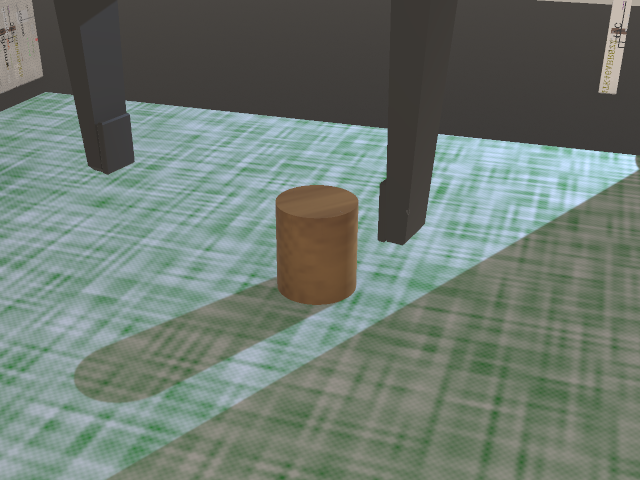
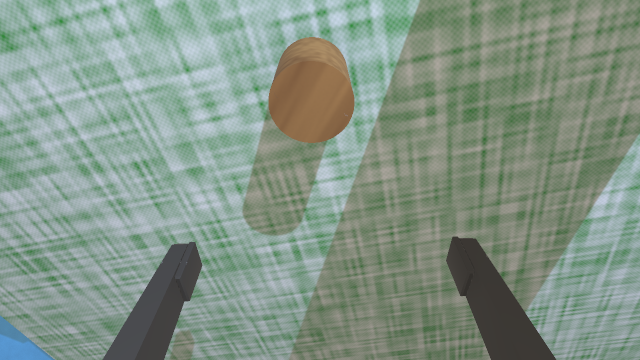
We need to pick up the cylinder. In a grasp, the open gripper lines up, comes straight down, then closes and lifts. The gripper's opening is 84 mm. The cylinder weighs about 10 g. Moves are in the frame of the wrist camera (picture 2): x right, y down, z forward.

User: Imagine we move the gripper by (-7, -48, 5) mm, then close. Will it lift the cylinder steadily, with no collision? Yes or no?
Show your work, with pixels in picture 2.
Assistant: Open fingertips: (184, 113) and (422, 107)
Their height above the table: 17 mm
Way in: clear.
The fingers overlap it by 13 mm from their tips.
Width at the pads: 26 mm
Once gripped, the pads press on it about 10° from head-on.
Weight: about 10 g
Center of mass: (312, 87), 8 mm horizontally from the middle of where it's gripped
The pads can hold that.
Answer: Yes

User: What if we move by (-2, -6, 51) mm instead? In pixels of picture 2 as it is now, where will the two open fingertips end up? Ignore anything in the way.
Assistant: (232, 218) and (405, 214)

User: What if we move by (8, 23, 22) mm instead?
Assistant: (237, 299) and (447, 295)

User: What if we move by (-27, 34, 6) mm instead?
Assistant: (128, 344) and (365, 340)
